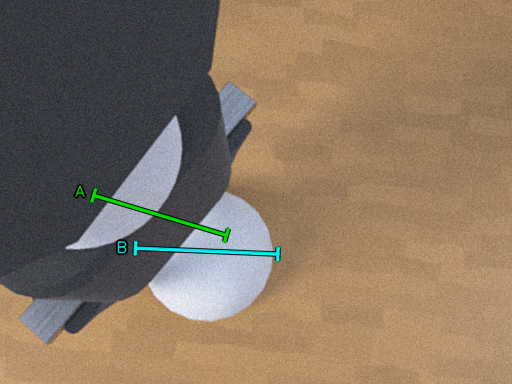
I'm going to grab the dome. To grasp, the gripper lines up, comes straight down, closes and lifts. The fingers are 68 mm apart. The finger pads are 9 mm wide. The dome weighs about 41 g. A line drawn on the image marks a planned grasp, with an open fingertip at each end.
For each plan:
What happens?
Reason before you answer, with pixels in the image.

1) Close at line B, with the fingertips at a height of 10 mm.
Open fingertips: (135, 248) and (277, 254)
Way in: clear.
The fingers overlap it by 22 mm from their tips.
Width at the pads: 60 mm
Once gripped, the pads press on it about 20° from head-on.
Weight: about 41 g
Center of mass: (205, 251), 1 mm horizontally from the middle of where it's gripped
The pads can hold that.
Answer: It's held firmly, and lifts cleanly.
